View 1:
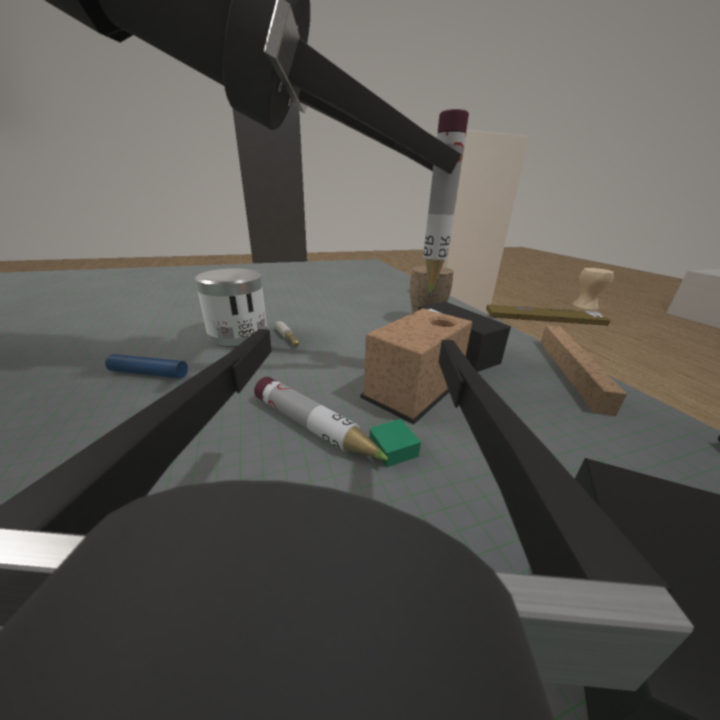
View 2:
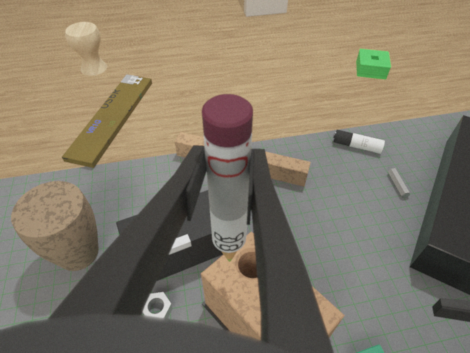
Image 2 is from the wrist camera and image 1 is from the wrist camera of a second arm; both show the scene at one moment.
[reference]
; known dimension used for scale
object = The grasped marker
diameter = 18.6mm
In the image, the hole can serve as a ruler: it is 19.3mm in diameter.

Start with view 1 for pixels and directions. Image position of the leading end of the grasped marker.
(430, 291)

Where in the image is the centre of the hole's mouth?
(442, 321)

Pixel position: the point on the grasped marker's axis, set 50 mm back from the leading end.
(439, 225)

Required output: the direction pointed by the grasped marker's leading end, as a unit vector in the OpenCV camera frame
[-0.02, 0.88, 0.47]

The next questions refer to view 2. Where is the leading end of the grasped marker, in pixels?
(229, 260)

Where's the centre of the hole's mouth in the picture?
(252, 263)

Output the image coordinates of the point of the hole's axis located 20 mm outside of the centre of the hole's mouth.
(253, 248)

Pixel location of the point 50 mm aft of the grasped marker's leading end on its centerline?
(228, 213)

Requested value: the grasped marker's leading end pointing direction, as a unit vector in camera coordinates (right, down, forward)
[0.00, 0.64, 0.77]

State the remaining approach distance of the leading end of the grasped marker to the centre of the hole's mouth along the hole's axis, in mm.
20.1 mm

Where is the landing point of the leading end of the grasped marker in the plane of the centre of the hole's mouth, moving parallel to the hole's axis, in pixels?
(229, 274)

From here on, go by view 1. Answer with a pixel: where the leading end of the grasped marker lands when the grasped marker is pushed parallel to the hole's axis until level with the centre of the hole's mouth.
(427, 315)

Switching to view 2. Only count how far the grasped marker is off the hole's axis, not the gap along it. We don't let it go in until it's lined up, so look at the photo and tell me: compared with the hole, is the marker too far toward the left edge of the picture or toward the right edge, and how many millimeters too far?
Toward the left edge, 14.5 mm

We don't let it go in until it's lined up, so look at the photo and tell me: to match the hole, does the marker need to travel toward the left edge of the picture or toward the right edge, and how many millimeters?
Toward the right edge, 14.5 mm

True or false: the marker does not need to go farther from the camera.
False

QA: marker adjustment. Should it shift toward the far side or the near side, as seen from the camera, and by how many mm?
Far side, 8.9 mm
